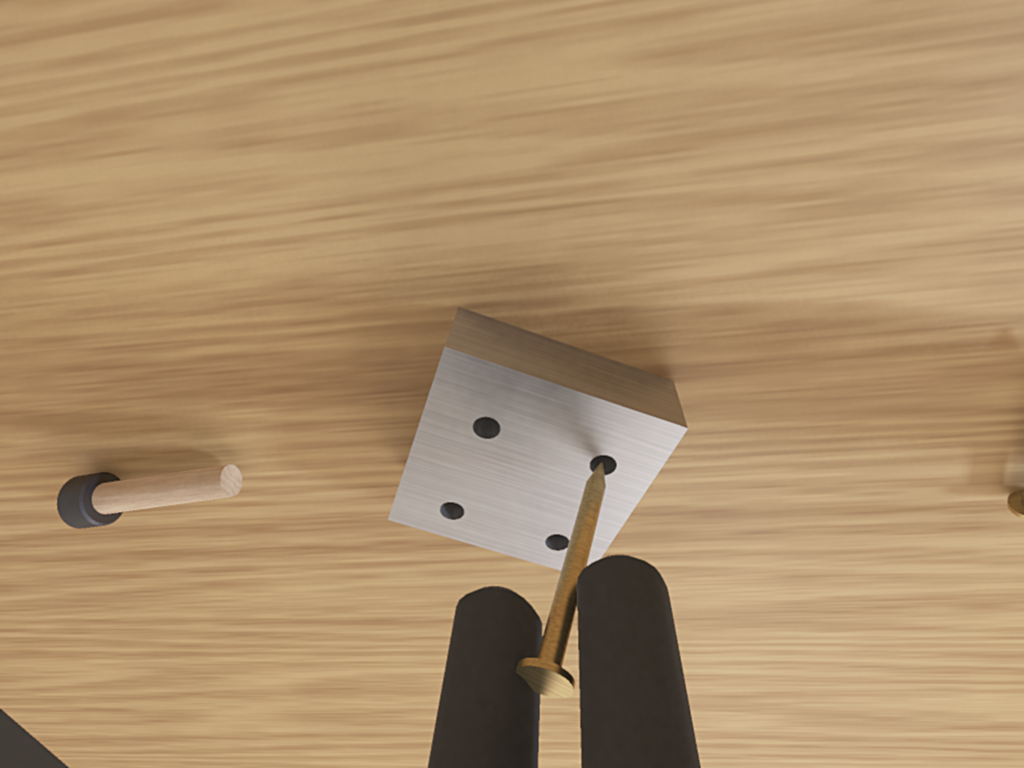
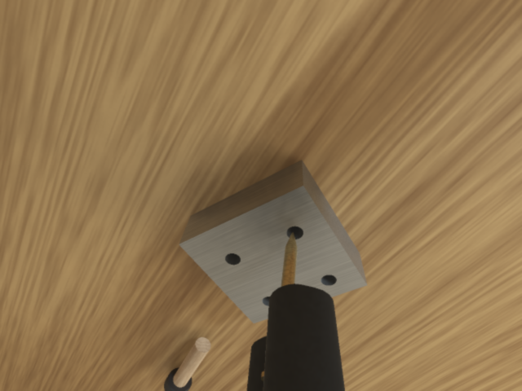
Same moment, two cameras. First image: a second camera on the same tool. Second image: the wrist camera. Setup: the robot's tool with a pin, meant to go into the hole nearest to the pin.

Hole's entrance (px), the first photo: (603, 465)
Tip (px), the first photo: (601, 463)
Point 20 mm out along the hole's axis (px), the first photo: (611, 554)
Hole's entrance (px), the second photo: (294, 232)
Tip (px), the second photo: (292, 233)
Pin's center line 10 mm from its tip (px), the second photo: (289, 262)
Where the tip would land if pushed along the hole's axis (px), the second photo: (292, 232)
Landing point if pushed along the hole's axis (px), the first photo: (601, 462)

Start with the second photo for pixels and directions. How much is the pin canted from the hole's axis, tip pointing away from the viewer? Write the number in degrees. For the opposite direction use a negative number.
-13.9

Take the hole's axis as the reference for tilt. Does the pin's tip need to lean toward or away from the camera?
It needs to lean away from the camera.

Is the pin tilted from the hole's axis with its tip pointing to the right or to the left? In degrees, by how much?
4.6 deg right

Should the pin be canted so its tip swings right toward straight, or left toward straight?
Left

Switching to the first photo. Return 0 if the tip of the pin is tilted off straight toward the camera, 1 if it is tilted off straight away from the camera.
0

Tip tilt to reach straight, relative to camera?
3.8° away from the camera.
